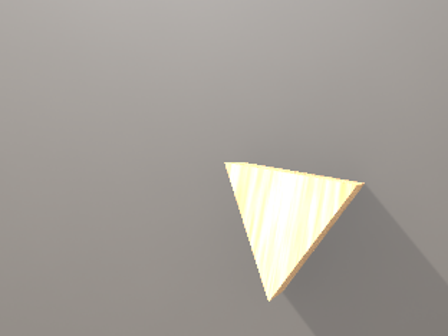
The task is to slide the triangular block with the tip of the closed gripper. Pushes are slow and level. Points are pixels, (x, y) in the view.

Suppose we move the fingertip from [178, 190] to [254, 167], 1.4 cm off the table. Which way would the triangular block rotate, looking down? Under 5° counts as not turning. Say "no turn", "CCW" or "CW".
CW
